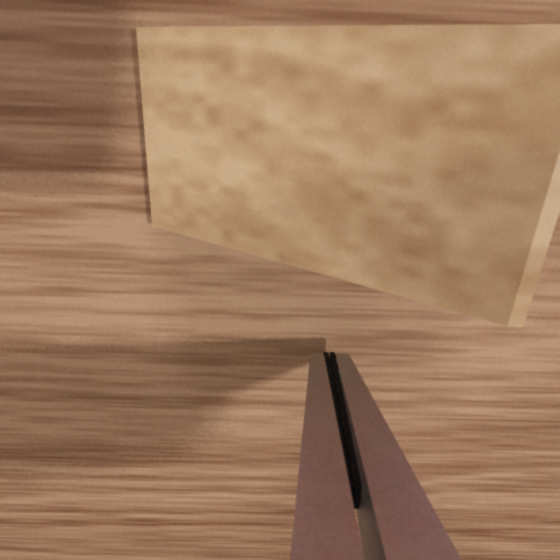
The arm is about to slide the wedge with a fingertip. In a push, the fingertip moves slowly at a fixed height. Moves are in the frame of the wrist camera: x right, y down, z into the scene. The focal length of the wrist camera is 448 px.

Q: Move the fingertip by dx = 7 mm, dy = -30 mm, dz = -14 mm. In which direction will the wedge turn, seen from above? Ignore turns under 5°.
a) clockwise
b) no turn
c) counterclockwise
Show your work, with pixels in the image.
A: The push goes from [328, 360] to [377, 208].
In the image, it goes mostly up.
The center of mass is at [353, 153]. Projected to the push's height, it's at [347, 147].
The push's line passes right of the center of mass.
Pushing up, right of the center of mass, turns it counterclockwise.
Answer: c
